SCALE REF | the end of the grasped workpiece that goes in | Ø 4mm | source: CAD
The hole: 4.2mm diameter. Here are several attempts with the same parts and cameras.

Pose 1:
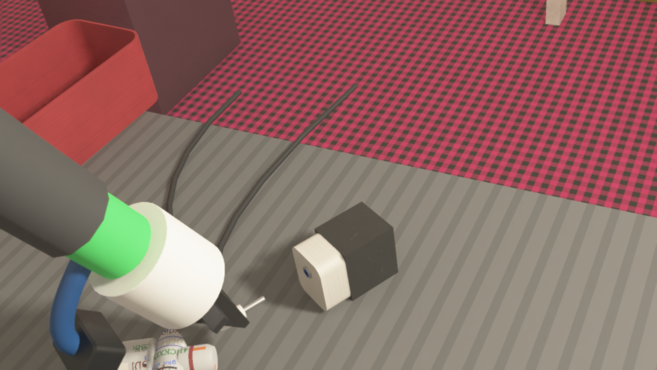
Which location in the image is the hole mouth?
[306, 273]

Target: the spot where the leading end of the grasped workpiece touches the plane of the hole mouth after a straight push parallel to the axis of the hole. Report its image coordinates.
[306, 273]

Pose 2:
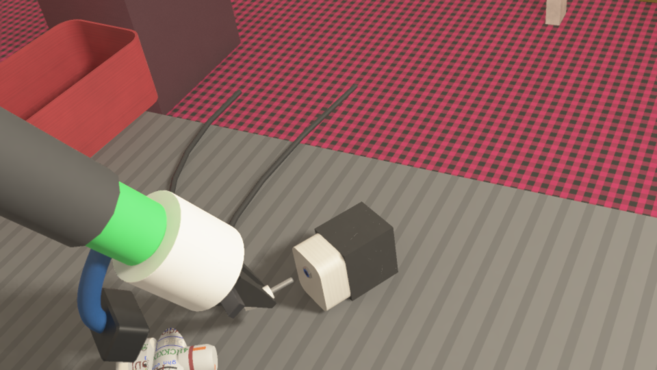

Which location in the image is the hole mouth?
[306, 273]

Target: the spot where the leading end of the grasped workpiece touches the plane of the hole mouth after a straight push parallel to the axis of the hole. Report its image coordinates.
[305, 271]
